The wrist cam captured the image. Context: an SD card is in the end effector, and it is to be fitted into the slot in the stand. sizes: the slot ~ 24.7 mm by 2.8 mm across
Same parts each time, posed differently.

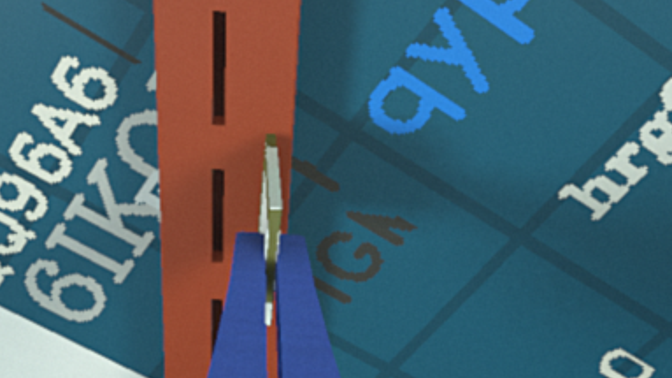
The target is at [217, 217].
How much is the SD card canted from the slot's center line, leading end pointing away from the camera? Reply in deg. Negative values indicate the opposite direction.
3

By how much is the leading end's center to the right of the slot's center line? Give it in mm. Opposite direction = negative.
10.5

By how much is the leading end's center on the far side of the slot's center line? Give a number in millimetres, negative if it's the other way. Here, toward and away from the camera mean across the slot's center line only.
-9.6

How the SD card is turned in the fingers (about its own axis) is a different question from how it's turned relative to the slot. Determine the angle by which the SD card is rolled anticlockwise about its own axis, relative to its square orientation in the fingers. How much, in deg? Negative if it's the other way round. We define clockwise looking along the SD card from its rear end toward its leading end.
0

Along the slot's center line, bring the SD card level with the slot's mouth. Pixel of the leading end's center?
[266, 182]

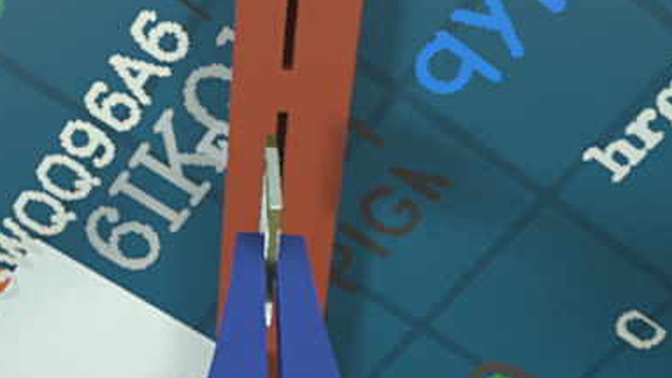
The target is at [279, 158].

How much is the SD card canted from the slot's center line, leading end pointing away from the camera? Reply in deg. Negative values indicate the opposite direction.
0

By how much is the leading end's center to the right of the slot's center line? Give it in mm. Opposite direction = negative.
-3.3

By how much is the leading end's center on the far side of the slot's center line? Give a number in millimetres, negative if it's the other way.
-2.9

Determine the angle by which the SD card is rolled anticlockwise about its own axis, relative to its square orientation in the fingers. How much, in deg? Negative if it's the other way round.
0

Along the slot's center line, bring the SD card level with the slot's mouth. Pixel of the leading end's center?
[265, 148]

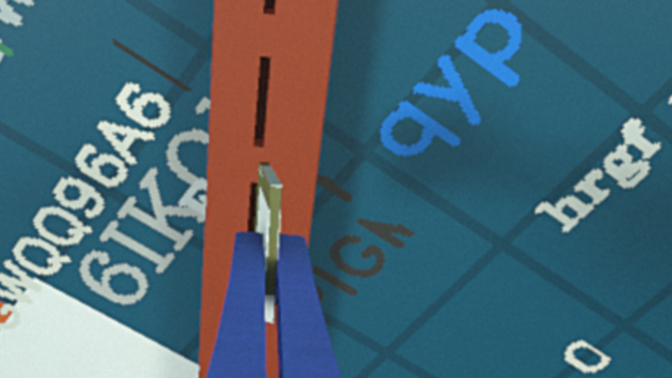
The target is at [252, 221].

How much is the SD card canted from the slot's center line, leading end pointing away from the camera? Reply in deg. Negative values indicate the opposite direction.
22

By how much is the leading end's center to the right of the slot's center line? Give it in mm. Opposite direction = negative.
1.9

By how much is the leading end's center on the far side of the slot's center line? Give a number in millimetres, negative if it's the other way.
-20.6

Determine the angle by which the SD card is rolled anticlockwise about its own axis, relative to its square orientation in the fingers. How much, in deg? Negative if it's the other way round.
0

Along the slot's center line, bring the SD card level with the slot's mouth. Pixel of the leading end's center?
[260, 154]

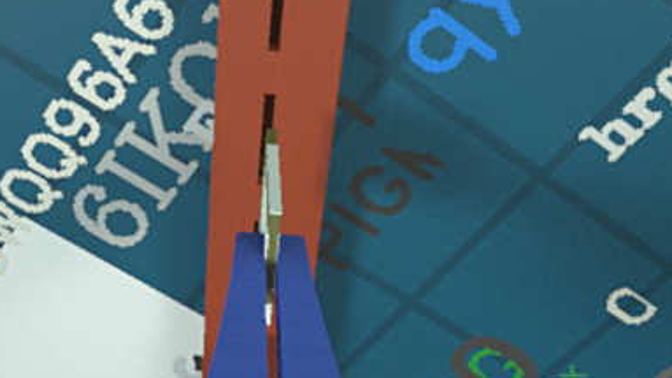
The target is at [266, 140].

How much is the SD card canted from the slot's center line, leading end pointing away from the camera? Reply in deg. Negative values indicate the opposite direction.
0

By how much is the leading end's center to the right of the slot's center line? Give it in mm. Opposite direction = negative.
0.0

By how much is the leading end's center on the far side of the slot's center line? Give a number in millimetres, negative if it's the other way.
0.0

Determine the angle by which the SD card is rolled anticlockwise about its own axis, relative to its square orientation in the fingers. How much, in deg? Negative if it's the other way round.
0

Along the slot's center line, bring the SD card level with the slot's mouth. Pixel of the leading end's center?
[266, 140]

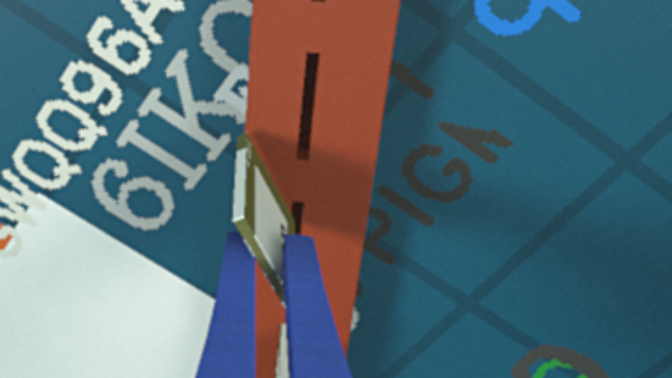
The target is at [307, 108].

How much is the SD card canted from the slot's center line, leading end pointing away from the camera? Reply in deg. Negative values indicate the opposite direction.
0

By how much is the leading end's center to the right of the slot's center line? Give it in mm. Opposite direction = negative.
-8.0

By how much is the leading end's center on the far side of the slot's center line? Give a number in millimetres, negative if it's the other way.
16.0

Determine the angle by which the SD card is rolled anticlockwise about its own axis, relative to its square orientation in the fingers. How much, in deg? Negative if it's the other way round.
30

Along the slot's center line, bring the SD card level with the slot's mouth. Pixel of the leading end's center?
[267, 172]

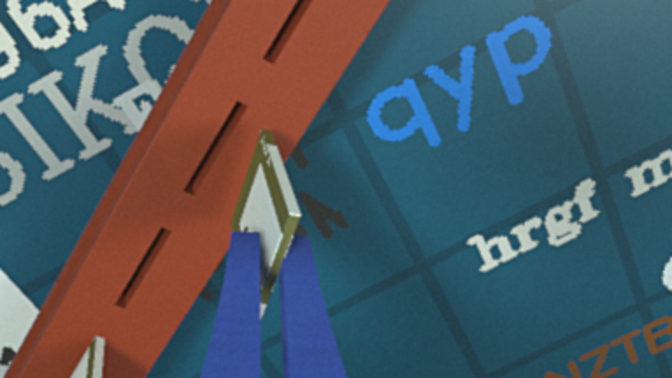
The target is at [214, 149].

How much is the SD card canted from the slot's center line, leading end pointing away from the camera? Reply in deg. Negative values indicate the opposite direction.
0

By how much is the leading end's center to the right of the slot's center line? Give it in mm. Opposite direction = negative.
6.1

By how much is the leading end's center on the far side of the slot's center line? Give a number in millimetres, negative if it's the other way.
6.4

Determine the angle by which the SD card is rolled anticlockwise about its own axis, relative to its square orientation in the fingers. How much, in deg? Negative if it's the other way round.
-13

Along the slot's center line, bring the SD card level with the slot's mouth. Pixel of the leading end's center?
[247, 168]

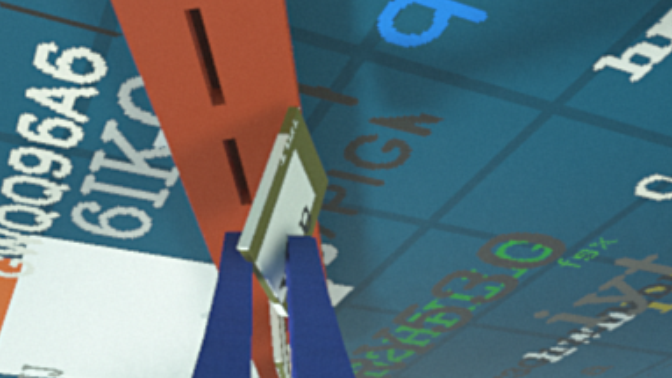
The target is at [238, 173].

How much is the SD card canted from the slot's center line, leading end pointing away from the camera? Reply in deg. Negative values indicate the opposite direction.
-2

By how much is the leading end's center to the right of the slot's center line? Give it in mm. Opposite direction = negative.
15.8

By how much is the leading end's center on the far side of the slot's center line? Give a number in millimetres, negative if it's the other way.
-11.5

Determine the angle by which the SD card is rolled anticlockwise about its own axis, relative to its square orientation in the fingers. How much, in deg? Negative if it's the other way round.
23

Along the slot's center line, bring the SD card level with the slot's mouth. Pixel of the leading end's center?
[307, 133]

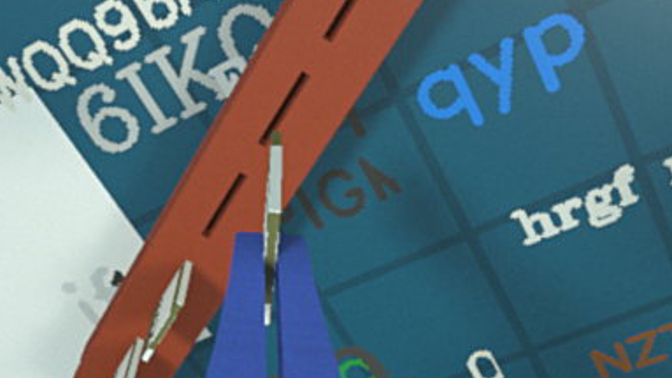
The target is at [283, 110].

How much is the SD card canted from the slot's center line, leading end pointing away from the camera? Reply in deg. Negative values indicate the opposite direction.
0

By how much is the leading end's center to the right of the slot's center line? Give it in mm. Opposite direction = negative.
-2.3

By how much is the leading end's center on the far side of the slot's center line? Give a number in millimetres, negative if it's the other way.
-1.0

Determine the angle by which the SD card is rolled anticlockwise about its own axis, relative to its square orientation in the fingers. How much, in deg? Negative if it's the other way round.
0

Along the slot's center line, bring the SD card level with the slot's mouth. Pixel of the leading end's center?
[275, 106]
